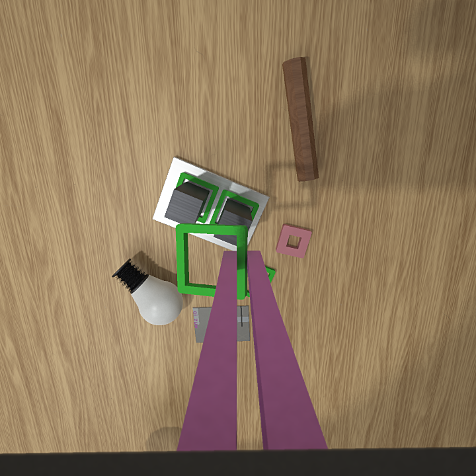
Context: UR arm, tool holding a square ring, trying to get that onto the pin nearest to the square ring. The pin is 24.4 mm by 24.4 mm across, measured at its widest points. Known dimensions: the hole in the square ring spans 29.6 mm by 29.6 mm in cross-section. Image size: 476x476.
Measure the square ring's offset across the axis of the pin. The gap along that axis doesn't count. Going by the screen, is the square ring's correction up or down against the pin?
The correction is down on the screen.
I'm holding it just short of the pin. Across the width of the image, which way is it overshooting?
To the left.
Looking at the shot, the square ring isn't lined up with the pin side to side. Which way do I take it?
Right
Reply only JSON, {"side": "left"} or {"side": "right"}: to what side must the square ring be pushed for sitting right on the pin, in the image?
{"side": "right"}
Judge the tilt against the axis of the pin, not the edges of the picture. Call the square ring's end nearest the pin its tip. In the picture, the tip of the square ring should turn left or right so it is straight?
left
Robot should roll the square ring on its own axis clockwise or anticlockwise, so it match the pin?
clockwise
